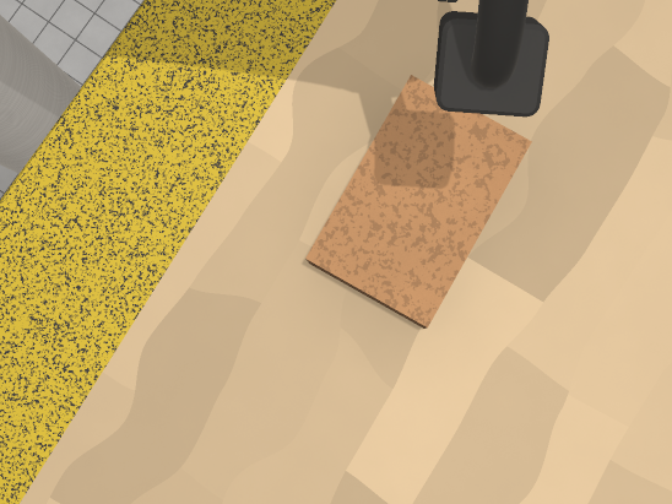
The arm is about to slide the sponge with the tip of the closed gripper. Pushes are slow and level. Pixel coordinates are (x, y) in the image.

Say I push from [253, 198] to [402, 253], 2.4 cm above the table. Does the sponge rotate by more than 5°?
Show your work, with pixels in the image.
In the image, it goes mostly right.
The center of mass is at [417, 204].
The push's line passes below the center of mass.
Pushing right, below the center of mass, turns it counterclockwise.
Answer: Yes.
